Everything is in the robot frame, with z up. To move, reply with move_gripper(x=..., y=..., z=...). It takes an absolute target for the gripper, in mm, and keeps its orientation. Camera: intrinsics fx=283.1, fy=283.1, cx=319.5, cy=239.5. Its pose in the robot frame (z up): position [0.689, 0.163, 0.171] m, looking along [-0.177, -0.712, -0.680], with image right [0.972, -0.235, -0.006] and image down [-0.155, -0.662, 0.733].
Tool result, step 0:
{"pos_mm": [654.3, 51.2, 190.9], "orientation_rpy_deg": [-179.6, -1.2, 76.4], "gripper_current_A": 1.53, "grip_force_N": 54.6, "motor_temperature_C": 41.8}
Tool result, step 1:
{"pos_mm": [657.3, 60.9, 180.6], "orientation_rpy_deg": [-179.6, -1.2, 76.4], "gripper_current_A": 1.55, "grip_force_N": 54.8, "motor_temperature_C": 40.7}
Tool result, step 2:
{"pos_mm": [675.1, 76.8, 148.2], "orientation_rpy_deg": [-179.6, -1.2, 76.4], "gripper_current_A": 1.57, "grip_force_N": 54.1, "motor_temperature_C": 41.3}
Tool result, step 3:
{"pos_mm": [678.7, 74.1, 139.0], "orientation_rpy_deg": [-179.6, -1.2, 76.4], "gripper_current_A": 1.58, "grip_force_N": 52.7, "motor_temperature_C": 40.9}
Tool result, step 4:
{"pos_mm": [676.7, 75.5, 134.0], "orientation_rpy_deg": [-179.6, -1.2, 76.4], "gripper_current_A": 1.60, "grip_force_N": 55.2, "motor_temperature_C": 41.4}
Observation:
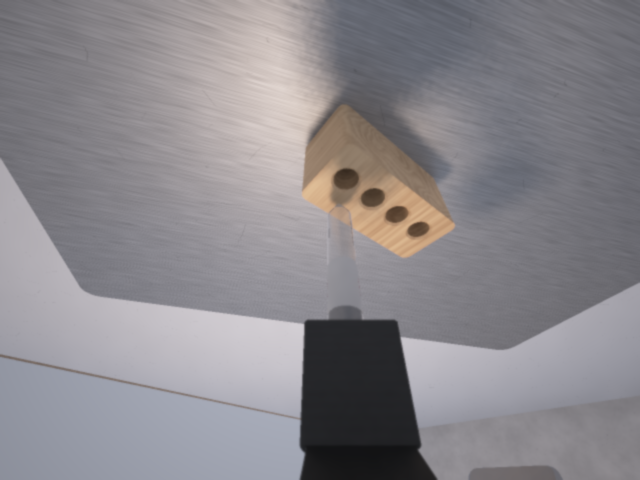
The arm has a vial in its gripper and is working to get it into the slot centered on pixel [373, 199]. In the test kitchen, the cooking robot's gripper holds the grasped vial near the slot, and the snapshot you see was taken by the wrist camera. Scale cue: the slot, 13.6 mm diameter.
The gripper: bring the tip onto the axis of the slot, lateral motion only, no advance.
move_gripper(x=696.0, y=74.1, z=134.0)
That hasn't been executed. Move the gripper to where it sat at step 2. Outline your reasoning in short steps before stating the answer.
Now at [676.7, 75.5, 134.0]
Move by [-1.6, 1.3, 14.2]
x: 676.7 - 1.6 = 675.1
y: 75.5 + 1.3 = 76.8
z: 134.0 + 14.2 = 148.2
Answer: move_gripper(x=675.1, y=76.8, z=148.2)
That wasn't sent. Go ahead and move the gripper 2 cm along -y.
move_gripper(x=676.7, y=55.5, z=134.0)
